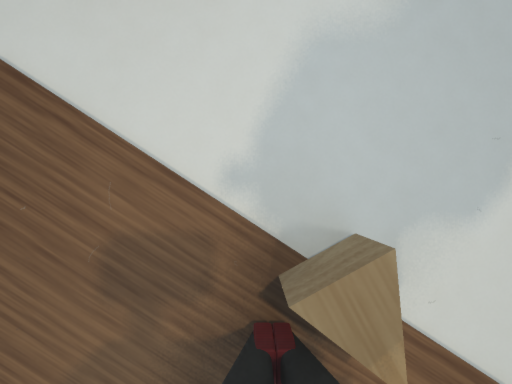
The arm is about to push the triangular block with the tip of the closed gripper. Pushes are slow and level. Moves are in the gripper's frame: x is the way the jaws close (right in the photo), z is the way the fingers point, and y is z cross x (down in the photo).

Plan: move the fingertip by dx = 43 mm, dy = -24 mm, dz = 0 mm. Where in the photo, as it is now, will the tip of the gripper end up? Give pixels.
[364, 285]

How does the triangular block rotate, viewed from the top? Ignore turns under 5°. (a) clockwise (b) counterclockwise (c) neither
b
